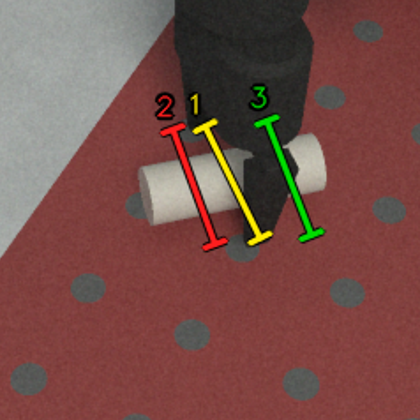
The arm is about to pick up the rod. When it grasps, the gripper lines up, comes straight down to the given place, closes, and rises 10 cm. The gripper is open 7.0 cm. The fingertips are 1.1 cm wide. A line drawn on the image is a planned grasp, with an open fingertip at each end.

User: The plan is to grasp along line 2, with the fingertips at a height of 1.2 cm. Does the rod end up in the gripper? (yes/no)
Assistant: yes
